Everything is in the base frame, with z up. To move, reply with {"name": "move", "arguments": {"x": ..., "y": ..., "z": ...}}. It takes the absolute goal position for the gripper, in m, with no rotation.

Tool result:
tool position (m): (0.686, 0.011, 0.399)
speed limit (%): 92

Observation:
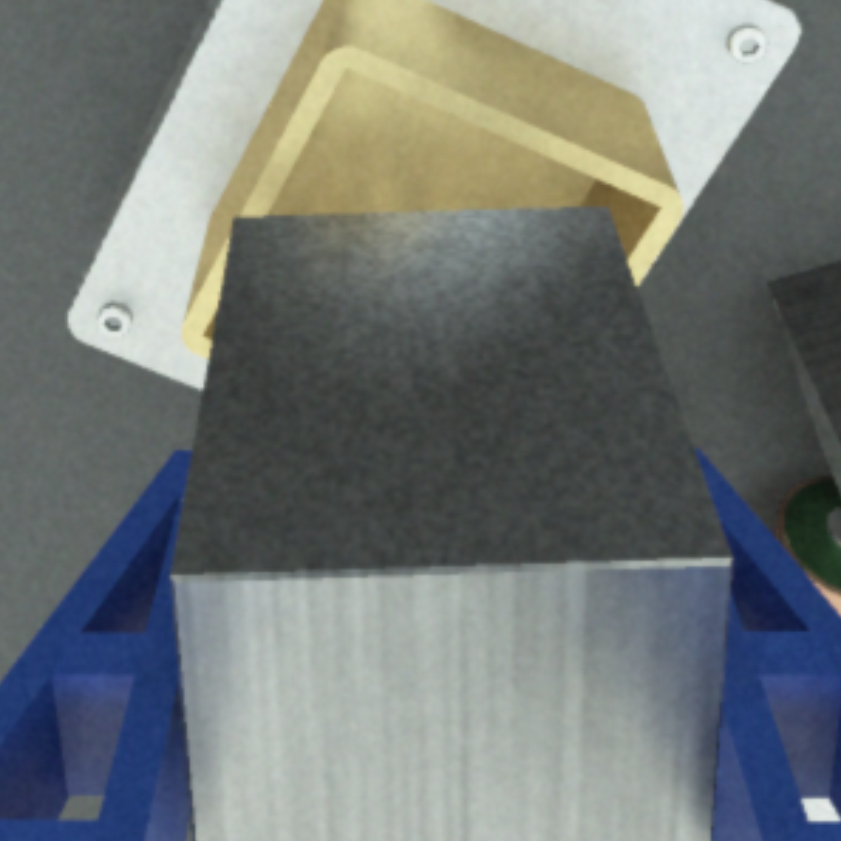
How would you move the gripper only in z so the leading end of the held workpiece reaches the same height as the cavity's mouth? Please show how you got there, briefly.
Now at (0.686, 0.011, 0.399)
Move by (0.000, 0.000, -0.012)
x: 0.686 + 0.000 = 0.686
y: 0.011 + 0.000 = 0.011
z: 0.399 - 0.012 = 0.387
So: {"name": "move", "arguments": {"x": 0.686, "y": 0.011, "z": 0.387}}
